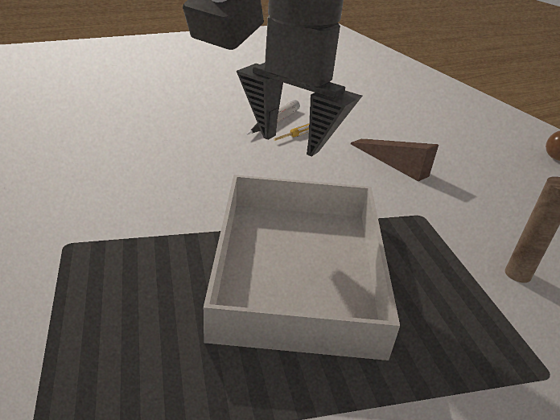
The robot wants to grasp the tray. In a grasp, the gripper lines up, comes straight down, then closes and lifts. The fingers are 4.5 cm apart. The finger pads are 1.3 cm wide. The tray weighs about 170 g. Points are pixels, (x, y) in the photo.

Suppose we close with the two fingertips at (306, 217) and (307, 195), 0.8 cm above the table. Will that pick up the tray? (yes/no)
yes
